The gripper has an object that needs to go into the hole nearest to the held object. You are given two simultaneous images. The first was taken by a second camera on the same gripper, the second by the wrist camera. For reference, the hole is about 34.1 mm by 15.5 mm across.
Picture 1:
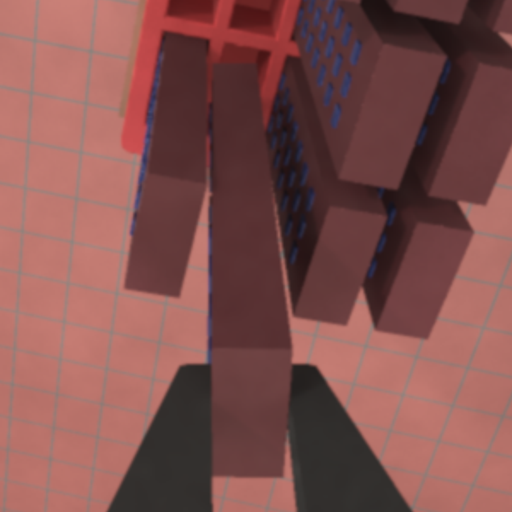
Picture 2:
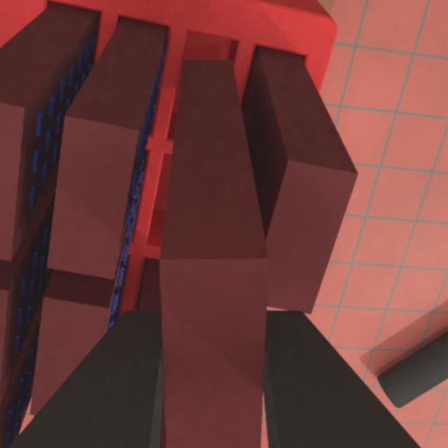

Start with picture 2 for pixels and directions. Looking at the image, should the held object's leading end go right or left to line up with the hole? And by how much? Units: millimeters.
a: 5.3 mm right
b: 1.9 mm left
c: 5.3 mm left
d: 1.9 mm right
b
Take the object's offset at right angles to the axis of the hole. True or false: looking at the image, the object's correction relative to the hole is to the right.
False
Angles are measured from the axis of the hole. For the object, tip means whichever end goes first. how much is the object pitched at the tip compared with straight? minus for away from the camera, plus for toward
-2°
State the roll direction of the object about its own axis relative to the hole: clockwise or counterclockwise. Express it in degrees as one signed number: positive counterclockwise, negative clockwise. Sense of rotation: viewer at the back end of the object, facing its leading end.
12
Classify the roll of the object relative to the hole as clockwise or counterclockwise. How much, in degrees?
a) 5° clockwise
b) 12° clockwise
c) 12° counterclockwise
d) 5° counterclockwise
c
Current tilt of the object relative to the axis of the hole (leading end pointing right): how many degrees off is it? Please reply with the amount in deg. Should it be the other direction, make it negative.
0
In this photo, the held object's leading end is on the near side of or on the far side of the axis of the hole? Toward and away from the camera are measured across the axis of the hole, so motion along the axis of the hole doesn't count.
Far side
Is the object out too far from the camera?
Yes
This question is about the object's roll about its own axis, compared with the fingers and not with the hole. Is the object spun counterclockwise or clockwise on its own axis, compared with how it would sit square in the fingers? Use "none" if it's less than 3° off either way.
none
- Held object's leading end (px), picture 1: [233, 110]
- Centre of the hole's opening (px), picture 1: [237, 94]
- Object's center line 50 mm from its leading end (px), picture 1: [238, 201]
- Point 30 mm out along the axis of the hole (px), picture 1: [241, 136]
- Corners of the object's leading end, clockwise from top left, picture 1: [212, 63], [256, 63], [253, 154], [211, 154]
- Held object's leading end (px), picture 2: [207, 116]
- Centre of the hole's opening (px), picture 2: [201, 92]
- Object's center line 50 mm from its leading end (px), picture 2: [209, 181]
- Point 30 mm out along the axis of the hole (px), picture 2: [200, 124]
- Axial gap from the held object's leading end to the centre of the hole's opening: 16.3 mm
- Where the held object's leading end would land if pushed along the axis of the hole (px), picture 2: [208, 99]
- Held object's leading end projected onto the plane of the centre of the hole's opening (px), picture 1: [231, 88]
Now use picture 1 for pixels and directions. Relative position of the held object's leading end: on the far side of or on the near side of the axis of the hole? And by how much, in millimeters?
Near side, 2.4 mm
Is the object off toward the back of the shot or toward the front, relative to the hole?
Toward the front
